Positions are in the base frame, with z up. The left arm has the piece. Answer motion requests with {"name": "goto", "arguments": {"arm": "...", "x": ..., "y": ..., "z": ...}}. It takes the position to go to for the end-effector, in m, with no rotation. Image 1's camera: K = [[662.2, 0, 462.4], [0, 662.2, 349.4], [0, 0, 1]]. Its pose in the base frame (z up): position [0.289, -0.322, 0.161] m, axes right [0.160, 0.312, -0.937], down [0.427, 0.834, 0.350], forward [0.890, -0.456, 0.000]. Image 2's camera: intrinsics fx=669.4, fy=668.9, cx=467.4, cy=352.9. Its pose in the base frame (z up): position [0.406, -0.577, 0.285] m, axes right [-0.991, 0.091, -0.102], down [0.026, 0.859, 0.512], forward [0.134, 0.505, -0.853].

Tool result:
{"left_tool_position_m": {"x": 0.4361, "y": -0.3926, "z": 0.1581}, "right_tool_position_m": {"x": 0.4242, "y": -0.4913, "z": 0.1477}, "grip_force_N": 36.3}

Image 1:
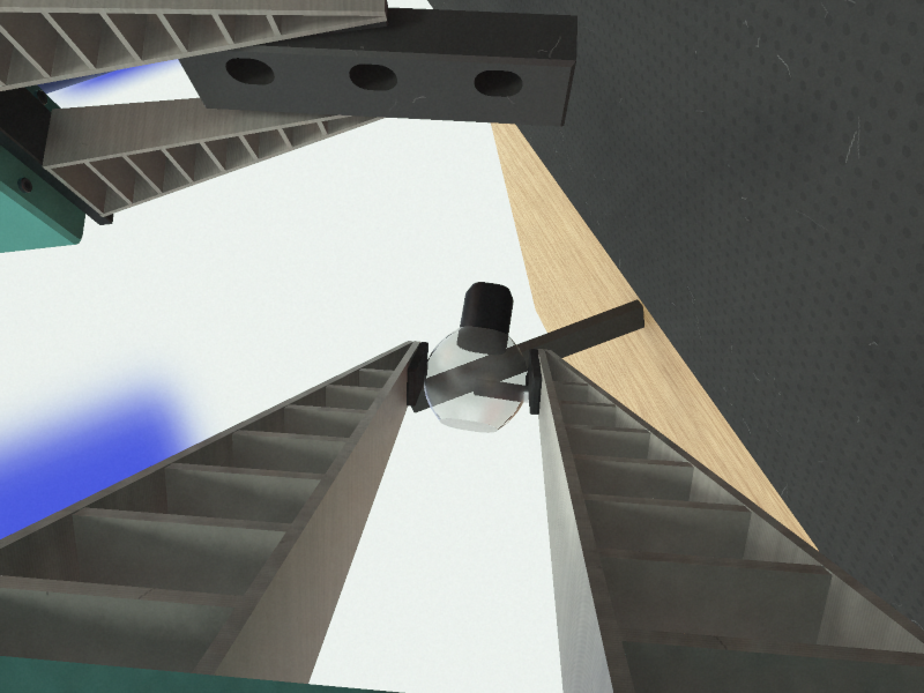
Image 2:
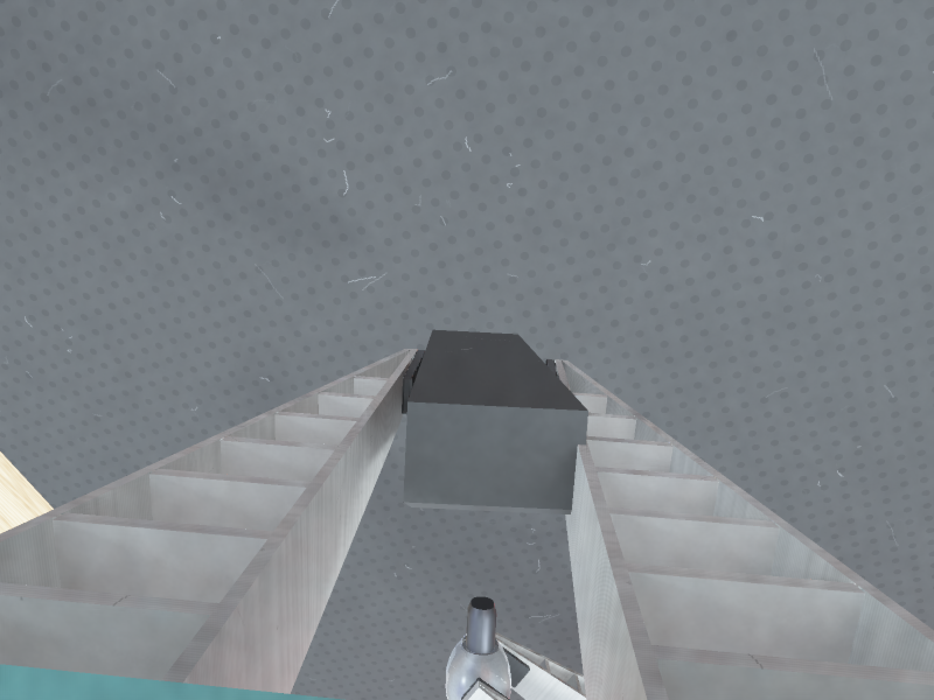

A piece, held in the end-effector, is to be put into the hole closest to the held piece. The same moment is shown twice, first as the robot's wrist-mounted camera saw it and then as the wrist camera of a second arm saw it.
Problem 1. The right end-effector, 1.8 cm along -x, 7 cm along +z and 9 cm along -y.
{"name": "goto", "arguments": {"arm": "right", "x": 0.4062, "y": -0.5813, "z": 0.2177}}

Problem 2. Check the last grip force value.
36.3 N
